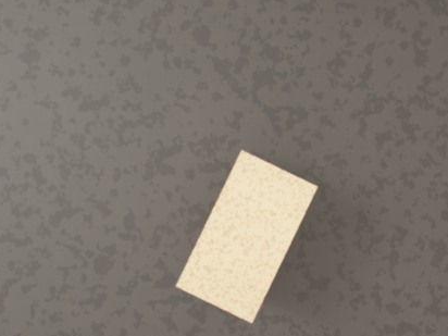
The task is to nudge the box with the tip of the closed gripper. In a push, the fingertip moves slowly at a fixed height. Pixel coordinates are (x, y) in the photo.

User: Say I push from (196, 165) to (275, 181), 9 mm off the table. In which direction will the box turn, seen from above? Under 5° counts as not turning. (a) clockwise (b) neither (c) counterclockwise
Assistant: a
